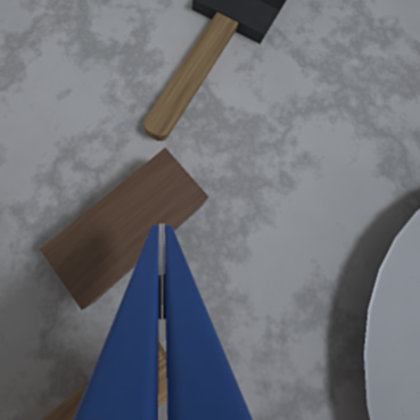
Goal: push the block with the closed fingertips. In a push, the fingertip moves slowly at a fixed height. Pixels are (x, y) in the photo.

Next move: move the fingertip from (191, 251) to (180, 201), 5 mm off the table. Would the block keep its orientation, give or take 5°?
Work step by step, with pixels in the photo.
In the photo, it goes mostly up.
The center of mass is at (129, 225).
The push's line passes right of the center of mass.
Pushing up, right of the center of mass, turns it counterclockwise.
Answer: No
